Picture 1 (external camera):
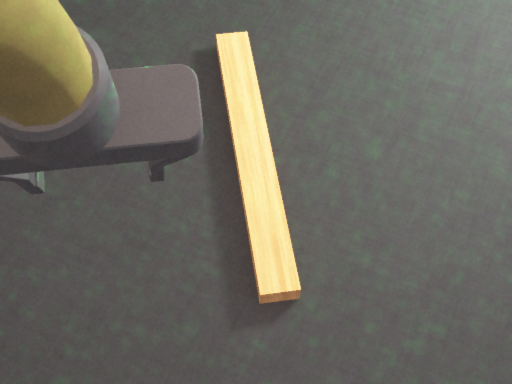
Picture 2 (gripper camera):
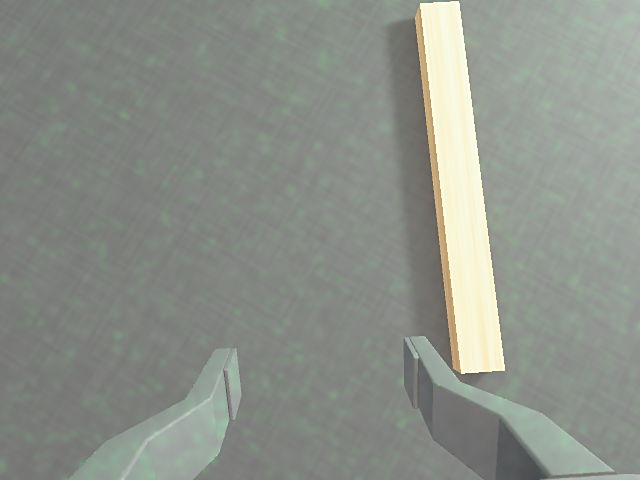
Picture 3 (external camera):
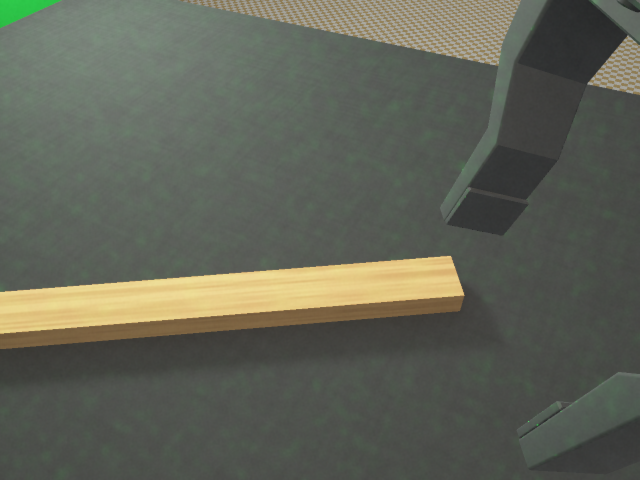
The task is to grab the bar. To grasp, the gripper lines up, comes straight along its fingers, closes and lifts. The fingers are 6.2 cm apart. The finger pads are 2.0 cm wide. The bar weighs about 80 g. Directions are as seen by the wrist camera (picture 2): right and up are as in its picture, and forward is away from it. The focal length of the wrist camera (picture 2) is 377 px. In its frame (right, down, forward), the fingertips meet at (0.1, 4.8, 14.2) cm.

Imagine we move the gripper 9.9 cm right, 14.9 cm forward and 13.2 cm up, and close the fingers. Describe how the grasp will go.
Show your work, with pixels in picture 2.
Open fingertips: (409, 132) and (489, 127)
Their height above the table: 0.8 cm
Way in: clear.
The fingers overlap it by 1.2 cm from their tips.
Width at the pads: 3.0 cm
Once gripped, the pads press on it head-on.
Weight: about 80 g
Center of mass: (456, 178)
The pads can hold that.
Answer: It's held firmly, and lifts cleanly.
